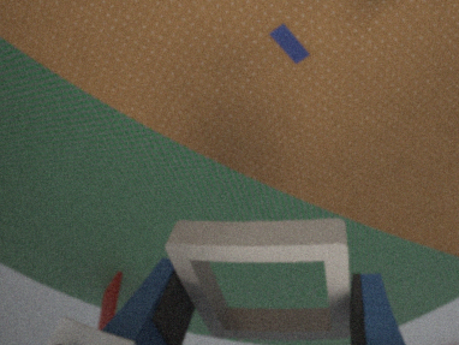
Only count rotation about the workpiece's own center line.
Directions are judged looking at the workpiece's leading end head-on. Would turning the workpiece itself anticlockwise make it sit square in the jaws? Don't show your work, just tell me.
Yes

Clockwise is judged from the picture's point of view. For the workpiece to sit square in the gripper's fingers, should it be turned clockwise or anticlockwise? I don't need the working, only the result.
Clockwise

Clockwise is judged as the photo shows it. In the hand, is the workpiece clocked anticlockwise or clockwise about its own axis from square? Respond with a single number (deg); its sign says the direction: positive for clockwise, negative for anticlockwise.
-4

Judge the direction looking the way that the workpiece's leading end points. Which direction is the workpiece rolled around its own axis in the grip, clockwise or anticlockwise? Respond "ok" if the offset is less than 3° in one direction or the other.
Anticlockwise
